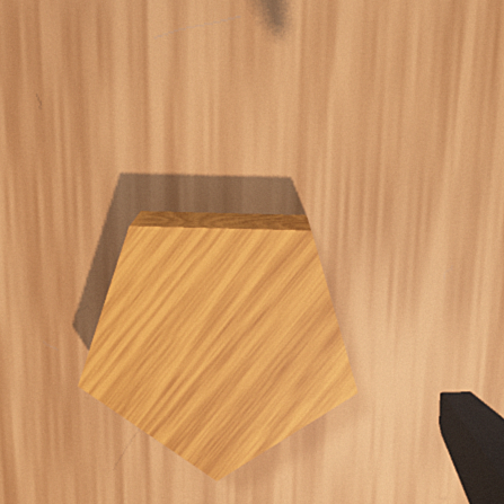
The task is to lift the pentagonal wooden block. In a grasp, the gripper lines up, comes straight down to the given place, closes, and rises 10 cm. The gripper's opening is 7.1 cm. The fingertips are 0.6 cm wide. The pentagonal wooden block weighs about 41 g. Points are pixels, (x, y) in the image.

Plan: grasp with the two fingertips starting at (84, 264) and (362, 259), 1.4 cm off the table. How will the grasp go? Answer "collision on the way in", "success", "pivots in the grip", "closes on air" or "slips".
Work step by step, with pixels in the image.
Way in: clear.
The fingers overlap it by 0.6 cm from their tips.
Width at the pads: 5.2 cm
Once gripped, the pads press on it about 20° from head-on.
Weight: about 41 g
Center of mass: (220, 333), 2.1 cm horizontally from the middle of where it's gripped
The pads can hold that.
Answer: success
